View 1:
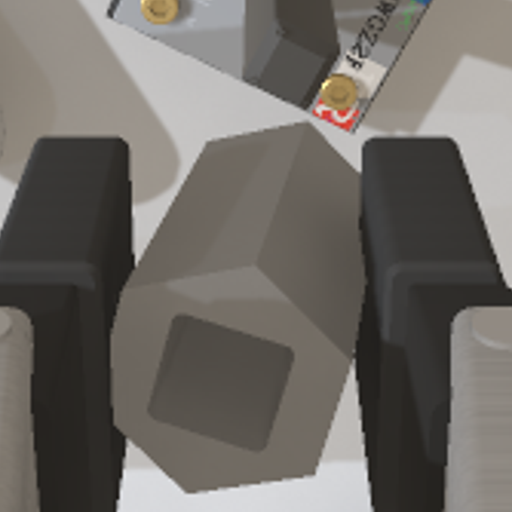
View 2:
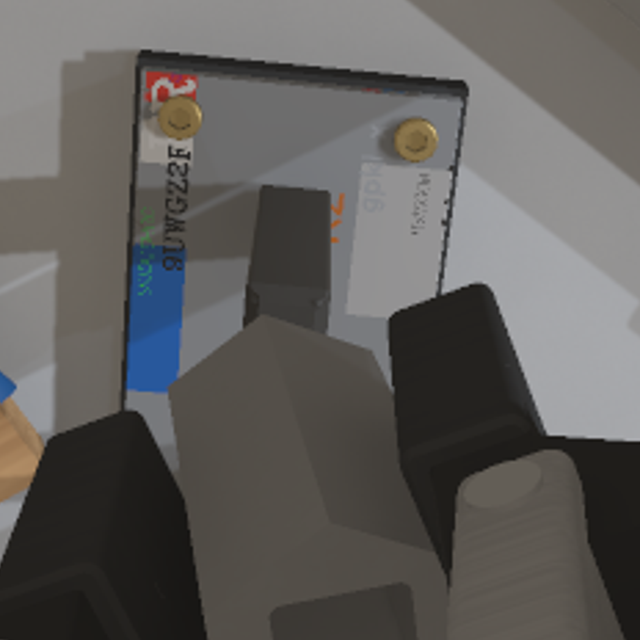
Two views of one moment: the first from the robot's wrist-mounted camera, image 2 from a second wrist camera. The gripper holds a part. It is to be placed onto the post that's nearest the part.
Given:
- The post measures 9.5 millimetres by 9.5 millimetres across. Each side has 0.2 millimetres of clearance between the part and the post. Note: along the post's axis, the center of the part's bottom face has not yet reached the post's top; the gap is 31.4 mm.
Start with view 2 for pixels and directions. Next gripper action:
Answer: Tilt the part's tail end 10° left, pivoting on its leading end. Turn it 12° clockwise, as seen from its tail end. Move the part 4.5 mm away from the camera. Then push it straight on.
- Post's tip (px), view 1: (291,69)
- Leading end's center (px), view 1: (280,213)
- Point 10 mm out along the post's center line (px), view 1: (293,99)
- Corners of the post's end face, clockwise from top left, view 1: (278,29), (334,56), (304,108), (249,82)
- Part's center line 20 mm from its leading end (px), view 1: (250,297)
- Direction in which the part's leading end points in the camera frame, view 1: [0.15, -0.31, 0.94]
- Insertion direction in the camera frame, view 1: [0.00, -0.39, 0.92]
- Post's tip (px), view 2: (284,330)
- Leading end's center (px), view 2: (277,419)
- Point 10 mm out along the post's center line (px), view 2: (282,367)
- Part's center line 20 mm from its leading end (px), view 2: (312,535)
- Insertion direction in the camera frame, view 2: [0.00, -0.39, 0.92]
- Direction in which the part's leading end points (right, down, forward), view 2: [-0.17, -0.41, 0.90]
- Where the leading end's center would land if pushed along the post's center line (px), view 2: (287,293)
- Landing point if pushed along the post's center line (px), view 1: (276,99)

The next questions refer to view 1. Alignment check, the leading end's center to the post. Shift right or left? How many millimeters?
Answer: 2.1 mm right

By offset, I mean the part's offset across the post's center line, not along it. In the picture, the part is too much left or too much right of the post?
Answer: Too much left
